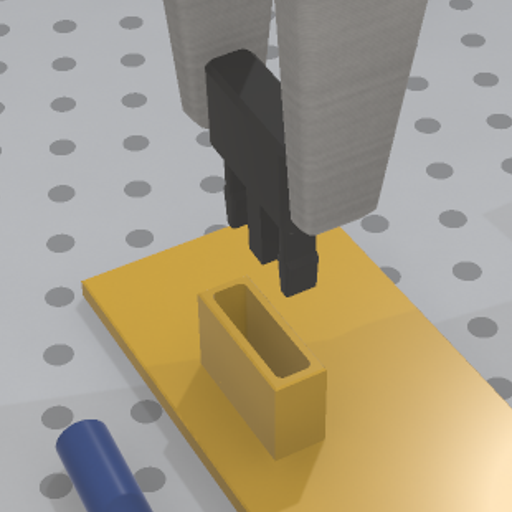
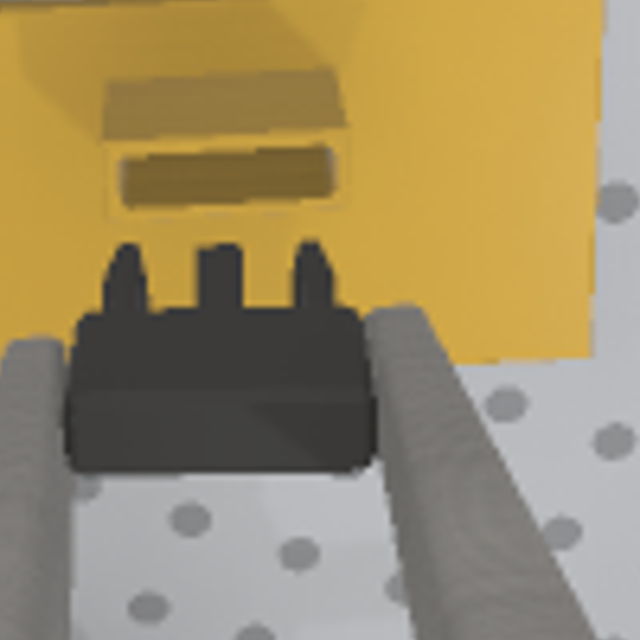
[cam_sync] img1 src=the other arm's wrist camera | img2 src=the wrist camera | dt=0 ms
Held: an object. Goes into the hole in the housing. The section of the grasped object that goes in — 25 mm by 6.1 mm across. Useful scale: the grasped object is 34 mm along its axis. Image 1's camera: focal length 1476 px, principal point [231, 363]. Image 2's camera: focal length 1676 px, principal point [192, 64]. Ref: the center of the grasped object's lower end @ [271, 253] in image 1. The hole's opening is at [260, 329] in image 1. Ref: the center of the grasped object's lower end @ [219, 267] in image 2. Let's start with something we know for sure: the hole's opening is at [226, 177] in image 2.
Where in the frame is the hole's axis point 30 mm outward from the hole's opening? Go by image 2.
[235, 305]

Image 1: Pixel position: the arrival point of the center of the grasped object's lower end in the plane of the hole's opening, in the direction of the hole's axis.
[271, 331]

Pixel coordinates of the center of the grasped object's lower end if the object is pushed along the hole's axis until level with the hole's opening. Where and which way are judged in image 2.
[215, 189]

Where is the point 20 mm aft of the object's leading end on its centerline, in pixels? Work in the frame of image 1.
[267, 165]

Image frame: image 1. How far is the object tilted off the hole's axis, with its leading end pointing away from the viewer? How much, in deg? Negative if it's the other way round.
2

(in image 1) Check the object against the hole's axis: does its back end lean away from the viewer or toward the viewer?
toward

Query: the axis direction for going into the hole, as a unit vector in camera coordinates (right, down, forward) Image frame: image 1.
[0.02, 0.70, 0.71]

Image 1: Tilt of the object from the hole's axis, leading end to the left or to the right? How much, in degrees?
right, 1°

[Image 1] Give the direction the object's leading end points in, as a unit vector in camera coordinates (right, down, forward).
[0.05, 0.67, 0.74]

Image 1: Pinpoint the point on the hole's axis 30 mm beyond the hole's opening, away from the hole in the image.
[259, 203]

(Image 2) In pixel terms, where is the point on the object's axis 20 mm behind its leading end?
[219, 359]

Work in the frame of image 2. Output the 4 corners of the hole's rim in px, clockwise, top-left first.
[116, 156], [334, 144], [335, 197], [121, 210]

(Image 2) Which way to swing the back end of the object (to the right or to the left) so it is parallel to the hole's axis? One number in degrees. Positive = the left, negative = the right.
-1
